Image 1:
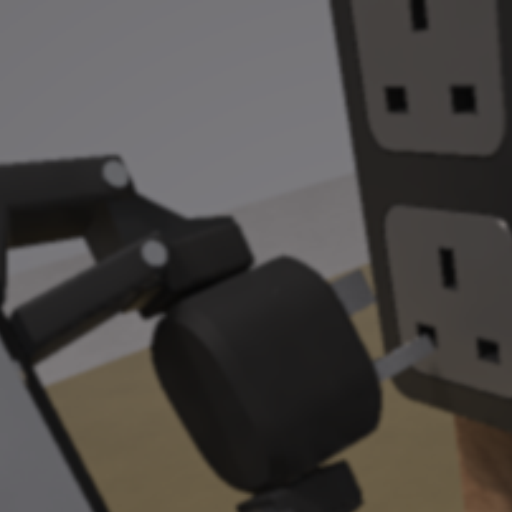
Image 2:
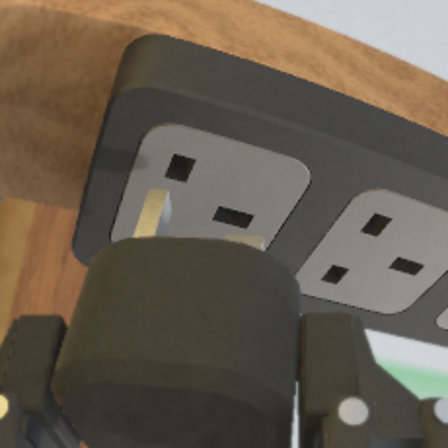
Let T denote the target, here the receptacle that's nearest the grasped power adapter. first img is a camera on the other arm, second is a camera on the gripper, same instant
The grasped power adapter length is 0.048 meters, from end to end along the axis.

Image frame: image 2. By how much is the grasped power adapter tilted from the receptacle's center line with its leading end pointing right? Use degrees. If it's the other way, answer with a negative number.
7
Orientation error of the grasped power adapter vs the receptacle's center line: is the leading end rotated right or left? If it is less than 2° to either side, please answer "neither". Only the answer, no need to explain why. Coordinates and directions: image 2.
right
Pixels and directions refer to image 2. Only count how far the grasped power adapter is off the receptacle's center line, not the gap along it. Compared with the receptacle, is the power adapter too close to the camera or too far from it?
Too close
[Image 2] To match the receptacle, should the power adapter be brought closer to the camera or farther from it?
Farther
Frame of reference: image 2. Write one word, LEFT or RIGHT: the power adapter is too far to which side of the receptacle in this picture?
RIGHT
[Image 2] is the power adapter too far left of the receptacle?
no
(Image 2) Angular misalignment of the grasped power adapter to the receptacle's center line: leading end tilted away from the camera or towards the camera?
away
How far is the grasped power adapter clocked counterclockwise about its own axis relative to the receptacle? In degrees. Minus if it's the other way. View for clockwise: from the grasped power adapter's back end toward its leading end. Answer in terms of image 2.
24
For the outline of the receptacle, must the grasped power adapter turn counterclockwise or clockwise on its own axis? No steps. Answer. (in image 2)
clockwise
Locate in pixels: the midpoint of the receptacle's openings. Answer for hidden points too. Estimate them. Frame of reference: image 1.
(452, 302)
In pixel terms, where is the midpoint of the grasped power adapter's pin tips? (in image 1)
(381, 317)
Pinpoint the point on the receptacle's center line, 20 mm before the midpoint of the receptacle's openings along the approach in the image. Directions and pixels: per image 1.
(383, 327)
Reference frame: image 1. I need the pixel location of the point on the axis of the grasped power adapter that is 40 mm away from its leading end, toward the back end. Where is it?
(237, 395)
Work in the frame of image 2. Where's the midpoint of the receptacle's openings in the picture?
(204, 210)
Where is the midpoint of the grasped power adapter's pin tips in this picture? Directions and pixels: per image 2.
(210, 238)
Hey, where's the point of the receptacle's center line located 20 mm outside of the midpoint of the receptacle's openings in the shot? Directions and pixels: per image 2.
(201, 275)
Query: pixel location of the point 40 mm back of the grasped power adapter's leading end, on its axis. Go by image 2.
(178, 401)
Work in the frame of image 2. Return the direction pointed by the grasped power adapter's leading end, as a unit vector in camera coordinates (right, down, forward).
[0.08, -0.83, 0.55]
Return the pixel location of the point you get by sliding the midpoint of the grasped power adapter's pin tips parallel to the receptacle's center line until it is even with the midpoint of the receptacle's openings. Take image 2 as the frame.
(212, 190)
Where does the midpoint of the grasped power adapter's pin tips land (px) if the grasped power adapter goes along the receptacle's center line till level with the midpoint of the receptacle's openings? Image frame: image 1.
(432, 299)
